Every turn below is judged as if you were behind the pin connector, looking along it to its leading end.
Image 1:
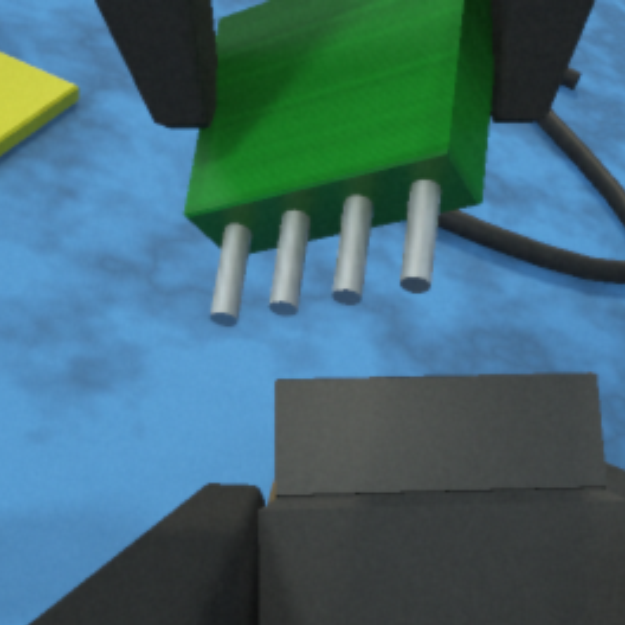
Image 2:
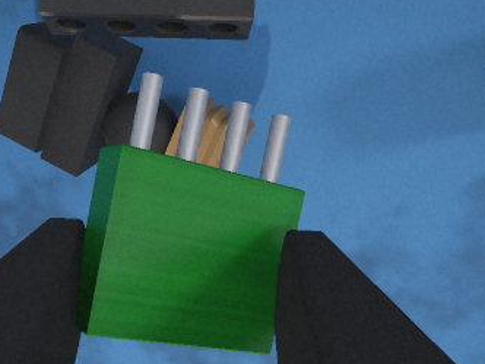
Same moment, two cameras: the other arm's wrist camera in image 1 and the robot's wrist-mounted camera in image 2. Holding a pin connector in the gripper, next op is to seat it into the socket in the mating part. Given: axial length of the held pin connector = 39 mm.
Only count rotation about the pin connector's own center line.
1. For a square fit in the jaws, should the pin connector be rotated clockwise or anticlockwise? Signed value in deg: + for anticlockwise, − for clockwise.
28
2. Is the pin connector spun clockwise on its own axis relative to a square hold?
yes
